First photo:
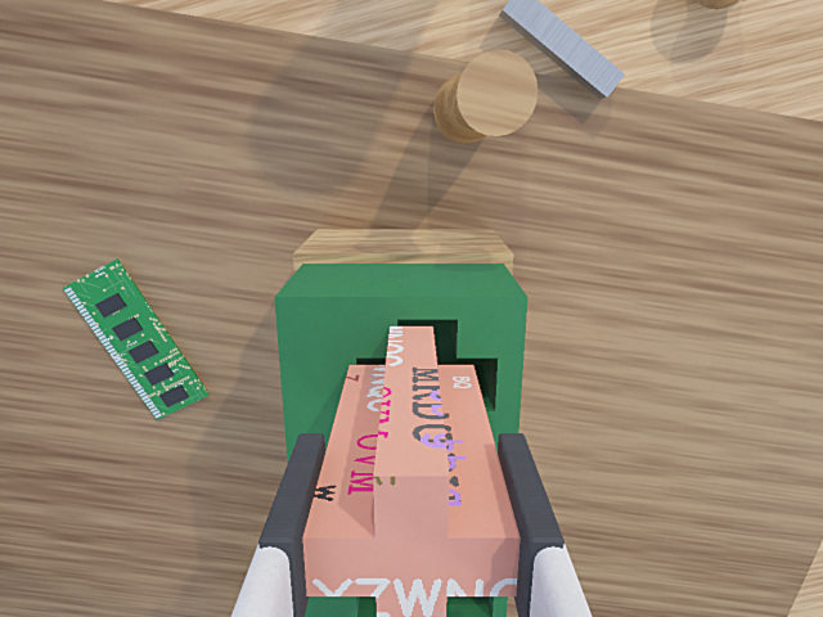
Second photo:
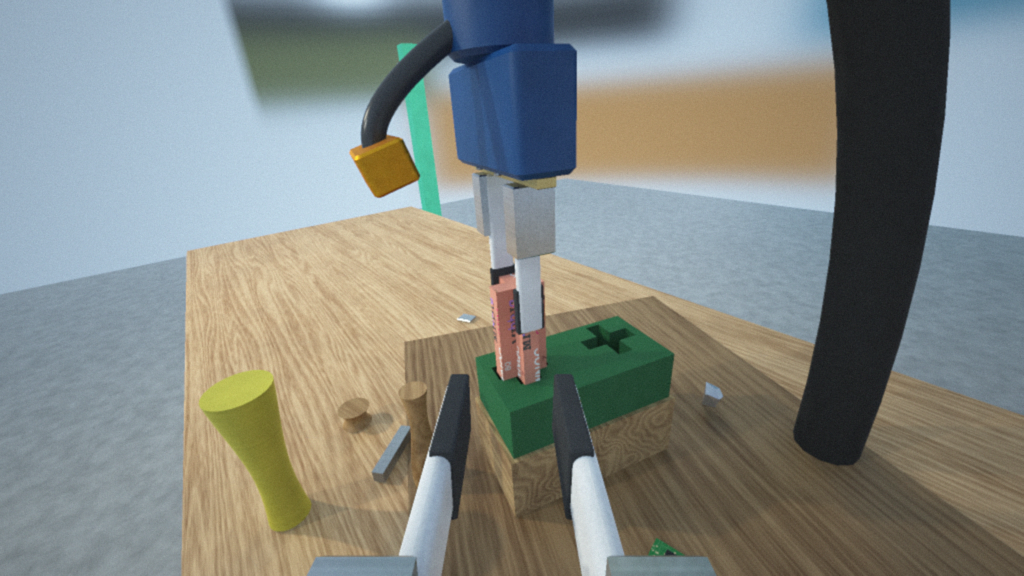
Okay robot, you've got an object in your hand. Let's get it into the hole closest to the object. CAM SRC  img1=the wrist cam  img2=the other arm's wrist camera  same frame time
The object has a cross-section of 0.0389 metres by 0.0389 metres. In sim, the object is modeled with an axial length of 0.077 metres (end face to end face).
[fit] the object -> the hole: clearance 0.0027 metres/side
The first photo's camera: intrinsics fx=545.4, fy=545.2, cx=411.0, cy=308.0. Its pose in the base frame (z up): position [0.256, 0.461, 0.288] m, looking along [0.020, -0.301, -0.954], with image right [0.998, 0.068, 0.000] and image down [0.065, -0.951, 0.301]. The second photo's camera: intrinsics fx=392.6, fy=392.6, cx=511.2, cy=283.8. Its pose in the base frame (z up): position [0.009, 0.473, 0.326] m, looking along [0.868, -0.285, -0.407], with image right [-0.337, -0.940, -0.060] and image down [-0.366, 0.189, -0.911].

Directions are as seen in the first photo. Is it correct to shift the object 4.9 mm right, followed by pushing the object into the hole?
Yes. It's already straight, so go ahead.
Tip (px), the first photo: [411, 384]
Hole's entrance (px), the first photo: [426, 385]
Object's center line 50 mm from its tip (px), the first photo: [411, 478]
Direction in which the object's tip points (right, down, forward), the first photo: [0.00, -0.30, 0.95]
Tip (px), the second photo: [522, 369]
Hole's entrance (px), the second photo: [520, 366]
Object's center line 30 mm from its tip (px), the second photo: [520, 338]
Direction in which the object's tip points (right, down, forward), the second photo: [0.06, 0.91, 0.41]
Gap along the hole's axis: 0.1 mm
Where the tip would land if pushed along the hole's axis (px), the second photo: [522, 369]
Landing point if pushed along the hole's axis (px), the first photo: [411, 384]
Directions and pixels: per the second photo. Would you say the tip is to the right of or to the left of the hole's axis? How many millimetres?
Right, 1.6 mm
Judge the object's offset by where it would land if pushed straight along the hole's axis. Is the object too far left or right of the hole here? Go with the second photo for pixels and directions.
right
